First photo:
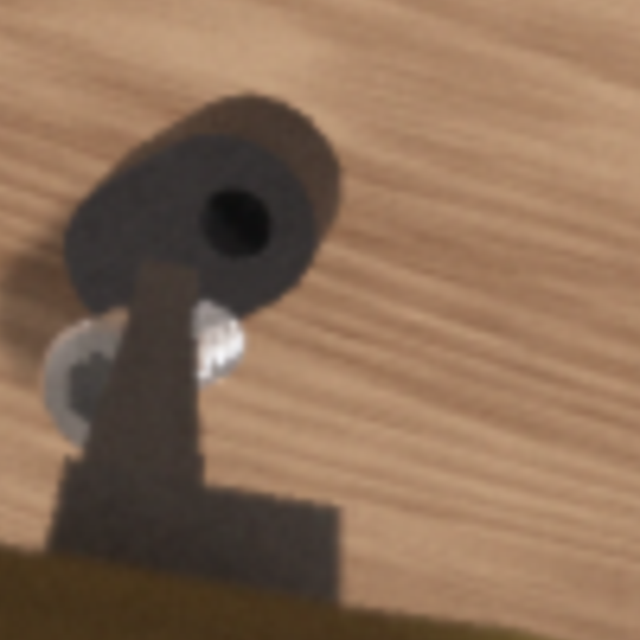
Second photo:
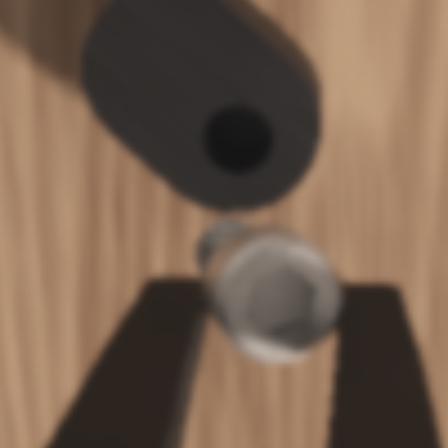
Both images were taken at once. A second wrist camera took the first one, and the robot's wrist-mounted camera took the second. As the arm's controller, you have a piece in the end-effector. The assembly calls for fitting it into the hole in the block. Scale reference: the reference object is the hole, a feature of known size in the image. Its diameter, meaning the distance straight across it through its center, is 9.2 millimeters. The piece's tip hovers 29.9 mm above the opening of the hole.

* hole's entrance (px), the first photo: (236, 223)
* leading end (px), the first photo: (209, 341)
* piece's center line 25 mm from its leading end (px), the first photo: (110, 386)
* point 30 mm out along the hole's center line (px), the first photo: (161, 332)
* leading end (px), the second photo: (228, 252)
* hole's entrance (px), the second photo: (237, 139)
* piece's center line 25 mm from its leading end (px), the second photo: (276, 296)
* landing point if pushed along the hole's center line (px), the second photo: (243, 177)
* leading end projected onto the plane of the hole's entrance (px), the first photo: (277, 231)
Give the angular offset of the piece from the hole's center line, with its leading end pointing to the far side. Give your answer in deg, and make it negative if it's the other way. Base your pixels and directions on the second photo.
12
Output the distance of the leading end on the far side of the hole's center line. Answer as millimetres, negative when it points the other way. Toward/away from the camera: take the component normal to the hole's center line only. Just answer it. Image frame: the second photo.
5
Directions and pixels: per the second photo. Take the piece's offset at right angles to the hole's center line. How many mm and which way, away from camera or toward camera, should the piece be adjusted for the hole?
5 mm toward the camera.
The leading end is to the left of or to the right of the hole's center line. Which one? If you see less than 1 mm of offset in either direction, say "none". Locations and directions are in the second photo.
right
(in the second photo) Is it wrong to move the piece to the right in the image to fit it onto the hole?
Yes
